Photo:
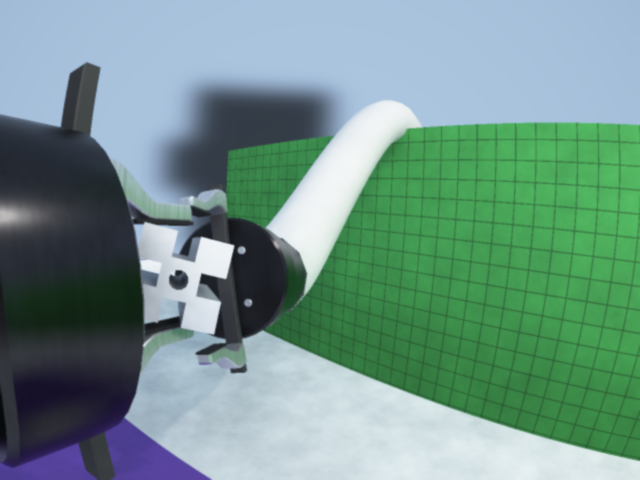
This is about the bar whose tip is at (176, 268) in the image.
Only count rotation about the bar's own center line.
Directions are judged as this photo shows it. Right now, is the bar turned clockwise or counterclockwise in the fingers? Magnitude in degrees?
Clockwise, 14.3°

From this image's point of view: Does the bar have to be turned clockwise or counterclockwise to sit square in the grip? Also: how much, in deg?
Counterclockwise, 14.3°
